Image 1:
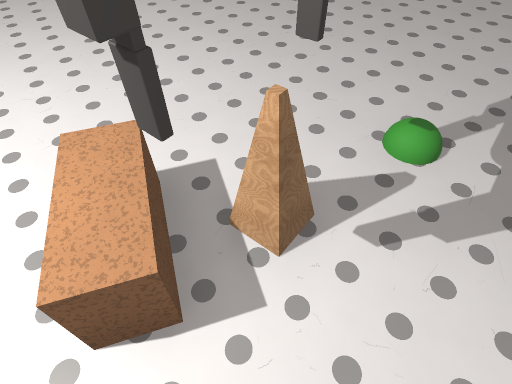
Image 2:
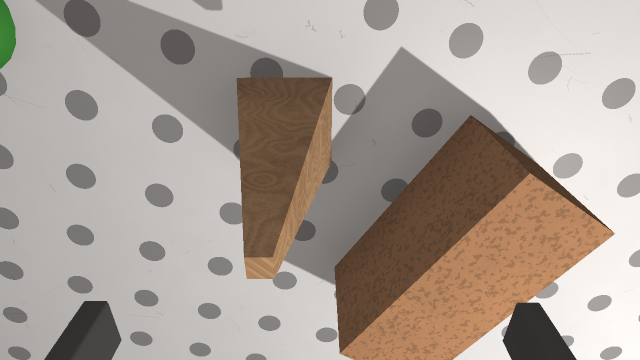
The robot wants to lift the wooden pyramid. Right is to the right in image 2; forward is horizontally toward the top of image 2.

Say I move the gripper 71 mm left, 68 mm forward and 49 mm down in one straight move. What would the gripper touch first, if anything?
Nothing

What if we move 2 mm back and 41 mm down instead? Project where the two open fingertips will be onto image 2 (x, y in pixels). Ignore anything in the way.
(169, 230) and (457, 232)

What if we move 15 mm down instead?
(138, 281) and (487, 282)
